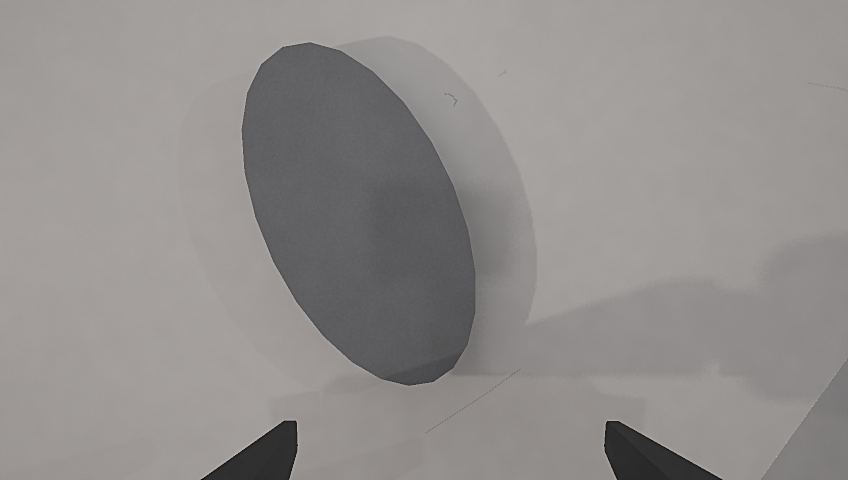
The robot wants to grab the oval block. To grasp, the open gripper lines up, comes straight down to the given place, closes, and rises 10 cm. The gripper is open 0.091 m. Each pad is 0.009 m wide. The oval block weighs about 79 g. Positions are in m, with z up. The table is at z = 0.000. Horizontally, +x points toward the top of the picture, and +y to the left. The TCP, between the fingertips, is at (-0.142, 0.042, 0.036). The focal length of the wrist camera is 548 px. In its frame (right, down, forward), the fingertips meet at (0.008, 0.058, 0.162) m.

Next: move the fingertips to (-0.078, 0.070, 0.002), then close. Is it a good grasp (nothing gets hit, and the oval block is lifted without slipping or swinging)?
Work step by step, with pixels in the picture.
Open fingertips: (225, 205) and (498, 206)
Their height above the table: 0.002 m
Way in: clear.
The fingers overlap it by 0.014 m from their tips.
Width at the pads: 0.067 m
Once gripped, the pads press on it about 10° from head-on.
Weight: about 79 g
Center of mass: (364, 220), 0.004 m horizontally from the middle of where it's gripped
The pads can hold that.
Answer: Yes.
